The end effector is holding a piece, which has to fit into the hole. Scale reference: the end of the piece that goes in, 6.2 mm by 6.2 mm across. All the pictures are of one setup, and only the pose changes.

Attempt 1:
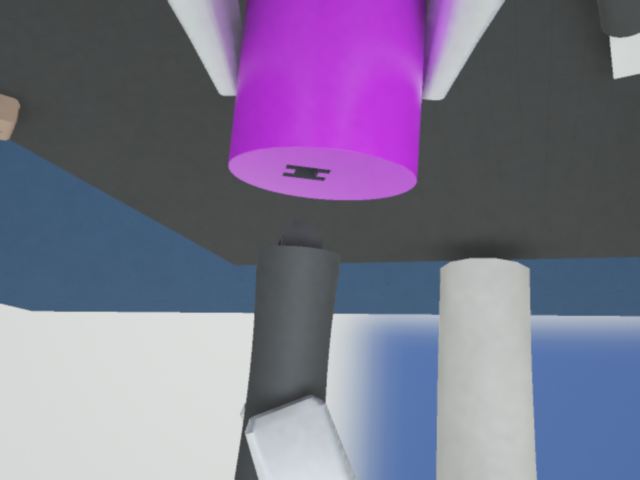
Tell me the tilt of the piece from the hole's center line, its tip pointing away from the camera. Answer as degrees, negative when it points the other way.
0.0

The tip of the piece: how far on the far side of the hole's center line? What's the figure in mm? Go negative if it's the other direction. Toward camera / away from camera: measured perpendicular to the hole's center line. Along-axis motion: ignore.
0.0

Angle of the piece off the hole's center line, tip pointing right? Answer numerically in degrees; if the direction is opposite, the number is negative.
0.0

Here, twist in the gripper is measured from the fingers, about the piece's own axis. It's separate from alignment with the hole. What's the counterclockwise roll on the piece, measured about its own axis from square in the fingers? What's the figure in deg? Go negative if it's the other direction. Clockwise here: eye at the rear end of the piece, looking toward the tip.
0.0

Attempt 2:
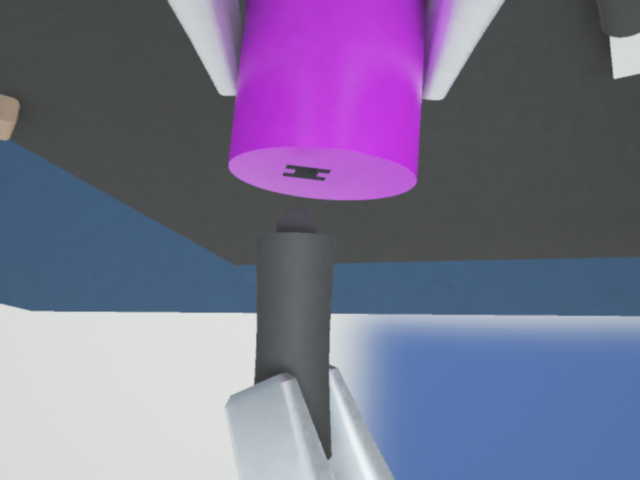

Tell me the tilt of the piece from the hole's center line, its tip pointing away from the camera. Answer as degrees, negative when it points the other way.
-2.9

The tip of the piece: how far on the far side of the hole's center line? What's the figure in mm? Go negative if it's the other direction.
+3.0

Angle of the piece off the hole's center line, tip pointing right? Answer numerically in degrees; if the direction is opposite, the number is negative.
-3.5

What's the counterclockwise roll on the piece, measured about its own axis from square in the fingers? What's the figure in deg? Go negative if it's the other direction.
-24.3

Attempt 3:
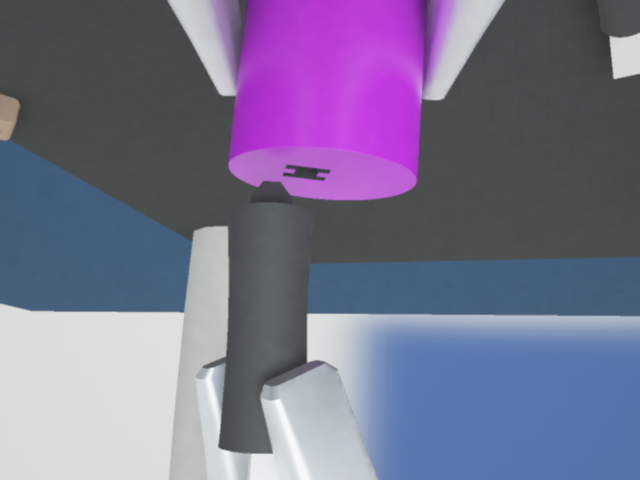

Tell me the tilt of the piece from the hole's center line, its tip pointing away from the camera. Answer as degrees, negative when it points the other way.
+2.3

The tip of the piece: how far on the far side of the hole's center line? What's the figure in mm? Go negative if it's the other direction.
-2.0

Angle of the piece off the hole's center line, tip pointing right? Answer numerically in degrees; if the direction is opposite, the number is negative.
-4.0

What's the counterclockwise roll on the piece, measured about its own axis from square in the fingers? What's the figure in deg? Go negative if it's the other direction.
+30.6

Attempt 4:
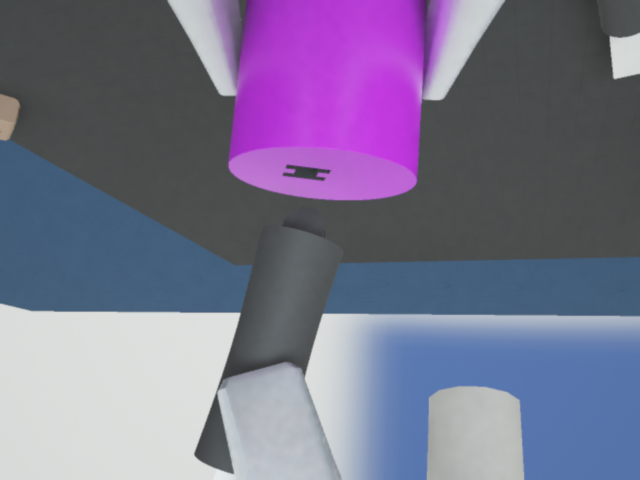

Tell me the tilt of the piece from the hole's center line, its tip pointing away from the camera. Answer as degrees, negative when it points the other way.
+1.5

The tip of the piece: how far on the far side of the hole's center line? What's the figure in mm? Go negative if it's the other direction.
-1.5

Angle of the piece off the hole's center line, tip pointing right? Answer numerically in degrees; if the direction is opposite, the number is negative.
+10.6

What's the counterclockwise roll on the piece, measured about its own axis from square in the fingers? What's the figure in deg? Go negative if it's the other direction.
+10.2

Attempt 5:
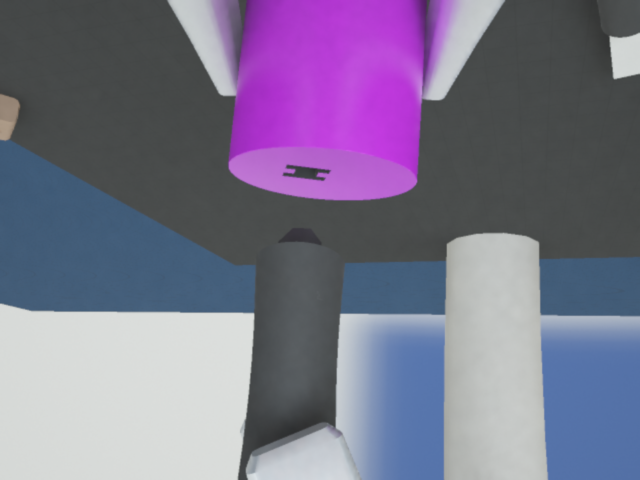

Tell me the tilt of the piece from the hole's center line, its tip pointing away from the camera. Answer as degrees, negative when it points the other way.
+14.6

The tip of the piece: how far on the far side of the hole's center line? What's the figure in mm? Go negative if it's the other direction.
-3.9

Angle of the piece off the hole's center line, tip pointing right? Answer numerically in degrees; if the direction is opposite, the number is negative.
-1.5

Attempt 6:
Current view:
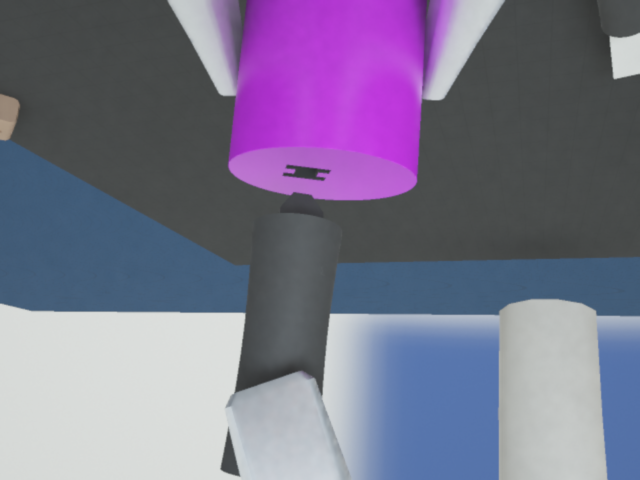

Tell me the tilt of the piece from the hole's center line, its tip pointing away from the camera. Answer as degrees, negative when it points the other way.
+4.8

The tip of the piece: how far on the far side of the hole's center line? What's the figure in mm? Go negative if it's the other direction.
-6.0

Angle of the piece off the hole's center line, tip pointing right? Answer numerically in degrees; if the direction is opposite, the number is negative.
+1.3

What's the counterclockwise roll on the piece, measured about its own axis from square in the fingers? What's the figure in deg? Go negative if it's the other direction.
-7.6

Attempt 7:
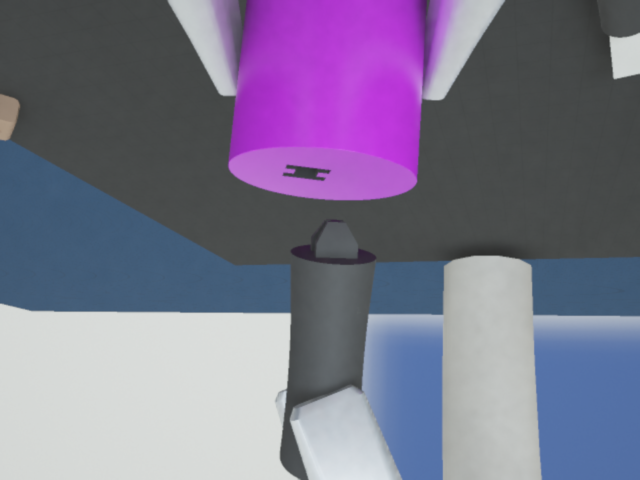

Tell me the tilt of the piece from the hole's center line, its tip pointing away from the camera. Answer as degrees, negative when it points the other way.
-19.4

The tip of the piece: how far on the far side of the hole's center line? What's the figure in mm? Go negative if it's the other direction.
-3.6

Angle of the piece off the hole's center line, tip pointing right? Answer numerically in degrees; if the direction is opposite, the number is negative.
-1.2

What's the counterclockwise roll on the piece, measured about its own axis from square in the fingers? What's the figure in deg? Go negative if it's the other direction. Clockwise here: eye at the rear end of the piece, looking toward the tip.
+0.7
